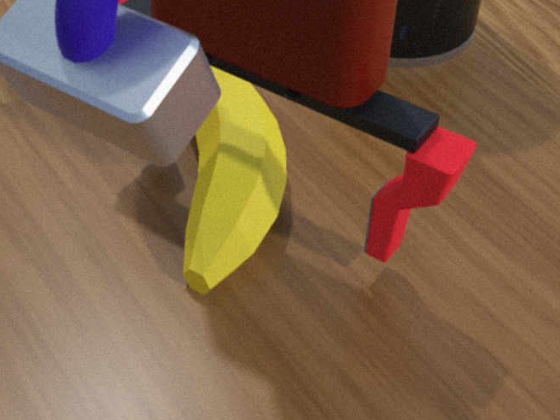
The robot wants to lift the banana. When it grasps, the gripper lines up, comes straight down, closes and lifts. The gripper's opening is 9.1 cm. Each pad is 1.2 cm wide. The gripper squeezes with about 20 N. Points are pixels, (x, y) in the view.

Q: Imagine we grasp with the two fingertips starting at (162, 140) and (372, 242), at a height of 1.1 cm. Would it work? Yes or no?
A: Yes
